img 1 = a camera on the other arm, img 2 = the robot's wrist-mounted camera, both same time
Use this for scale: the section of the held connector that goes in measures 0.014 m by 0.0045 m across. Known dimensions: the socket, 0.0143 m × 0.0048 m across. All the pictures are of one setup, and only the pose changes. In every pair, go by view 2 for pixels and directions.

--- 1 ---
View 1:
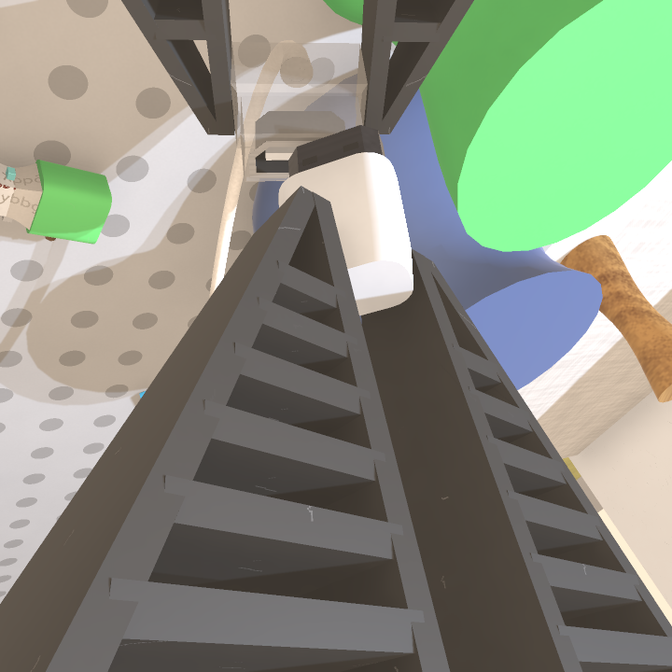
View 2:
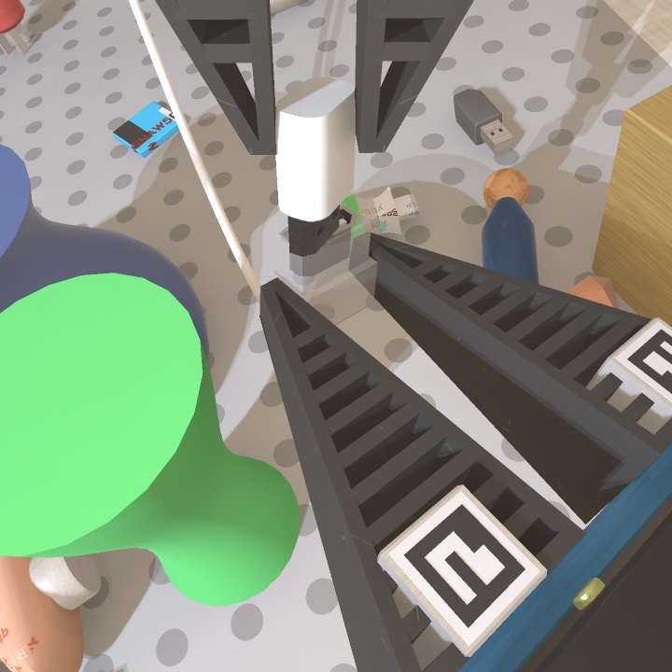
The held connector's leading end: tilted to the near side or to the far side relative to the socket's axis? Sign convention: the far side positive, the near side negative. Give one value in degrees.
-1
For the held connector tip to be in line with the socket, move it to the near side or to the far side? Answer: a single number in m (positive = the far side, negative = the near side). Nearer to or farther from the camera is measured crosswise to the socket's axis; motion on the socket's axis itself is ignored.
0.0054
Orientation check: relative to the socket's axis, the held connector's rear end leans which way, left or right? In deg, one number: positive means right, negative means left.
-1
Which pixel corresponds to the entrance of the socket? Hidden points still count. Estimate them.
(324, 226)

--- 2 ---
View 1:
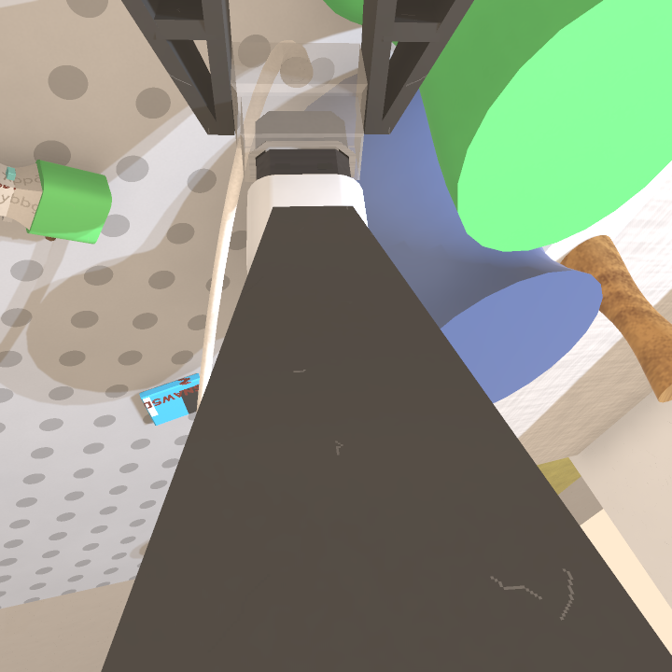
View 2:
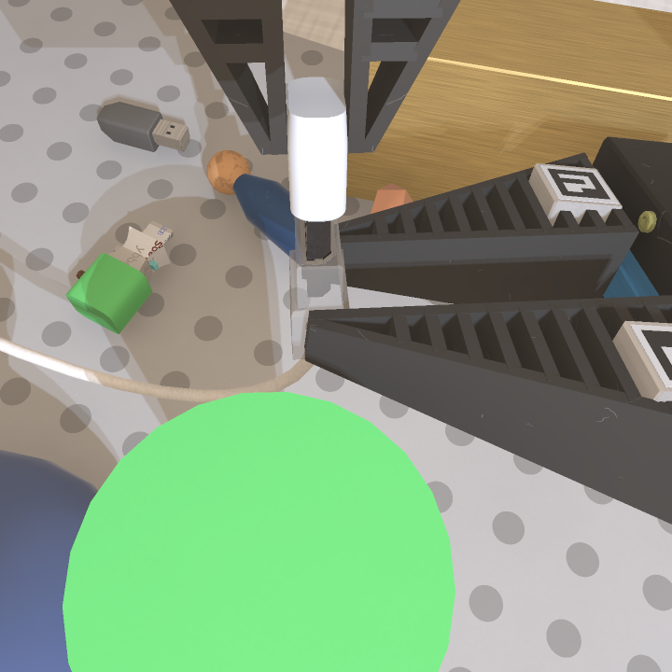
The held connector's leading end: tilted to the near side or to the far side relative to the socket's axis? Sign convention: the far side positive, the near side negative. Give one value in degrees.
0
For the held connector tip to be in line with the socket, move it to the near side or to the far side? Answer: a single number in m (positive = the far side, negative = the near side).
0.0000
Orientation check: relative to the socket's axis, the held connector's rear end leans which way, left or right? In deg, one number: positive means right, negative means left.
0
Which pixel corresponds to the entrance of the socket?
(317, 238)

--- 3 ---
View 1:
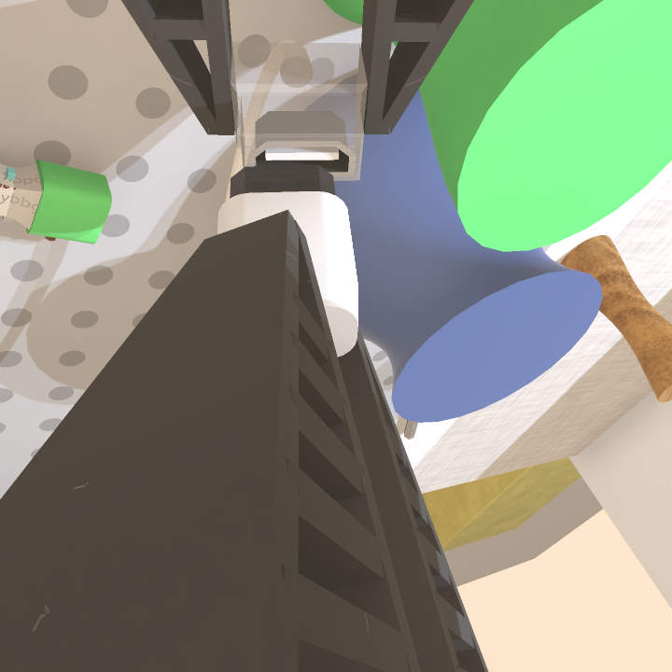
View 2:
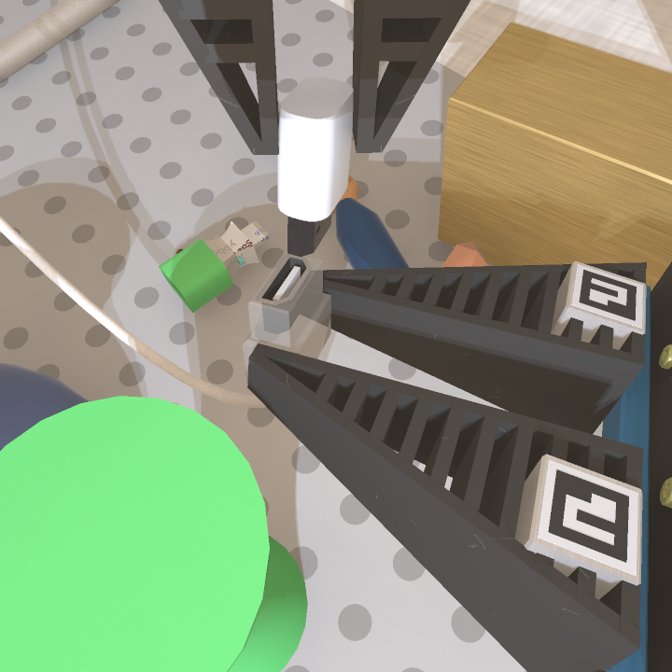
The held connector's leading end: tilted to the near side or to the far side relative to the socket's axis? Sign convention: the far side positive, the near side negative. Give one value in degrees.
1
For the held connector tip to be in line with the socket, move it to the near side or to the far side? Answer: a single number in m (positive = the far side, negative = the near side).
-0.0012
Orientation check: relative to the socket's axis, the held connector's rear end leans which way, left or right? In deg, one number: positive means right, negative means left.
3
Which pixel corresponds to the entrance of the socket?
(286, 279)

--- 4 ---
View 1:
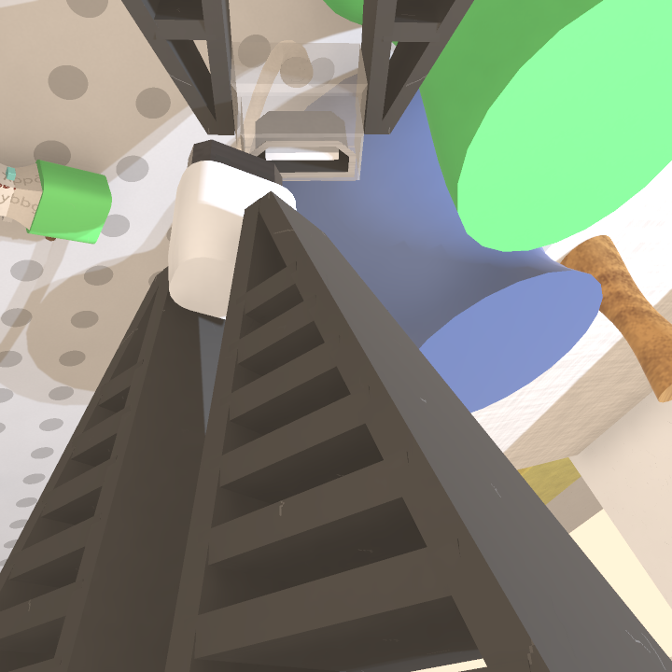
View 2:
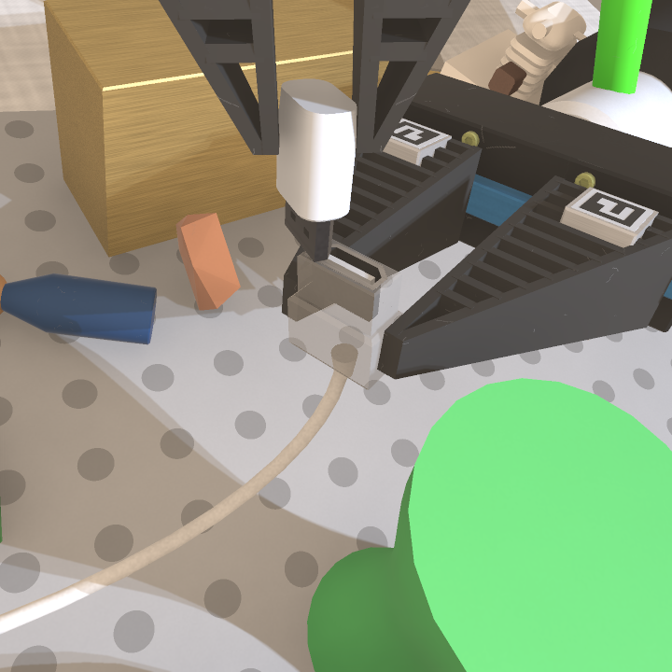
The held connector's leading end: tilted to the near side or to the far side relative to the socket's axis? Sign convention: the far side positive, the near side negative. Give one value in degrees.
-3
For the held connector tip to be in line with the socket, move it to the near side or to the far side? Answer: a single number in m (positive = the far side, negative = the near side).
-0.0060
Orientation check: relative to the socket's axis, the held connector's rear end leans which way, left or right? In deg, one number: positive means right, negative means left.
3
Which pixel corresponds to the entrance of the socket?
(349, 263)

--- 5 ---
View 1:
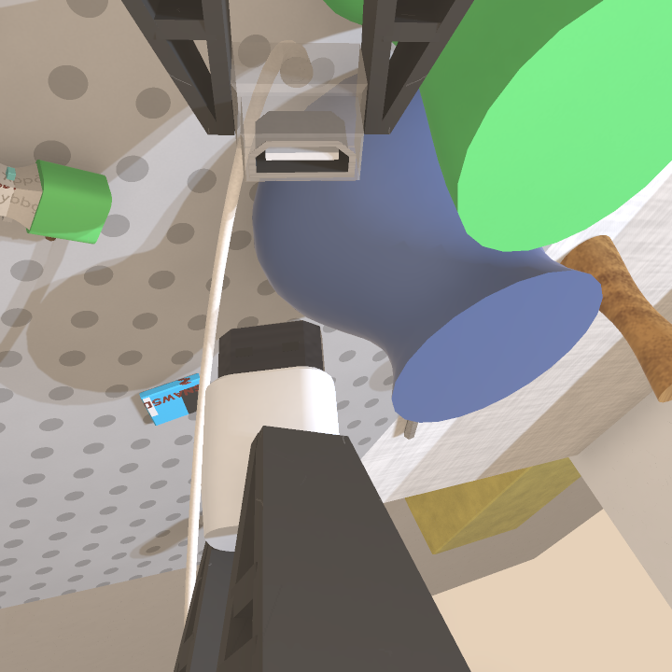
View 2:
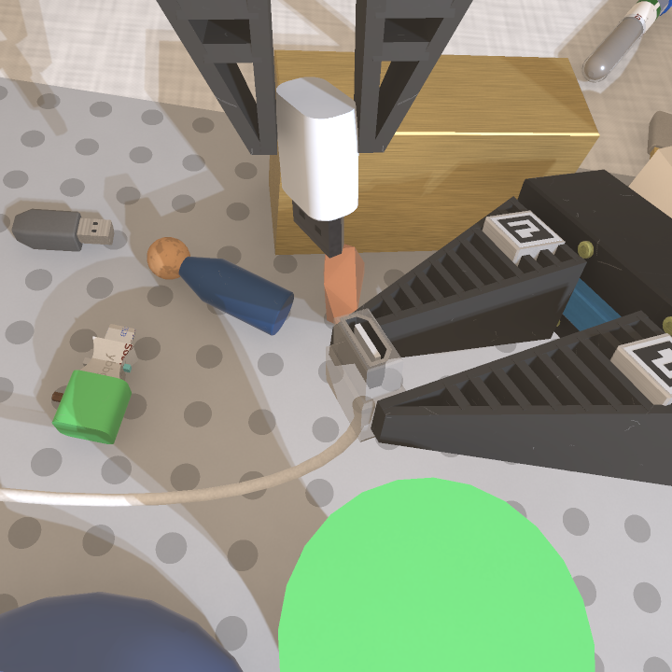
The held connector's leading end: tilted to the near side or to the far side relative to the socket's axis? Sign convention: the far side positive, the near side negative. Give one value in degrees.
1
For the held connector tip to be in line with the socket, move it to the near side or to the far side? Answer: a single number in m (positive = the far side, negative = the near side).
-0.0016
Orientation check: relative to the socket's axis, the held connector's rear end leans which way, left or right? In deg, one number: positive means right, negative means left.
-1
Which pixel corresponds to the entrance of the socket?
(367, 337)
